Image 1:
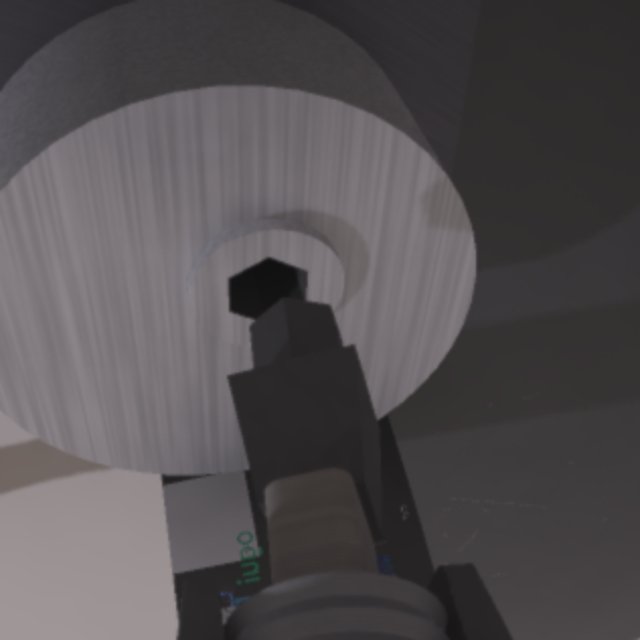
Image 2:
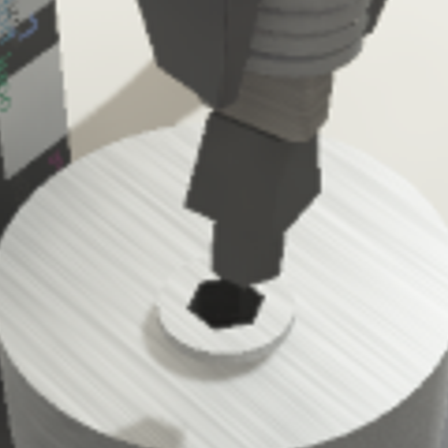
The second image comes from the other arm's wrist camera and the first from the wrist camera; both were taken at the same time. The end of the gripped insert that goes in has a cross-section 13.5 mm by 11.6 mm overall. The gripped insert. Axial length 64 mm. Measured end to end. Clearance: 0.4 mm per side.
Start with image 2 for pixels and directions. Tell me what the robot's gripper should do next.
Swing the gripped insert's back end 5° to the left and 3° toward the viewer, pivoting on its leading end. Roll it 17° clockwise, as seen from its back end. Move the gripped insert 3.3 mm to the left and 5.3 mm away from the viewer. Then guide it straight in.
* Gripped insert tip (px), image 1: [295, 329]
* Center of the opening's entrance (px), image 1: [268, 291]
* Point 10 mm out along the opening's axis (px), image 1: [279, 336]
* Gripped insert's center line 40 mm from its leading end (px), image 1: [330, 579]
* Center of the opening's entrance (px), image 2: [226, 302]
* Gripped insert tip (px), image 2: [245, 262]
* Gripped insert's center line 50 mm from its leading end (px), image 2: [274, 9]
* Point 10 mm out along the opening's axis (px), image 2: [225, 262]
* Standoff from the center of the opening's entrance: 15.1 mm
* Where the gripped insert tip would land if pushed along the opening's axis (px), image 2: [245, 324]
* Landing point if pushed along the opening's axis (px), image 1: [275, 261]
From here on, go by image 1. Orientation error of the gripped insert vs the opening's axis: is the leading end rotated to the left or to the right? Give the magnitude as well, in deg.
Right, 5°
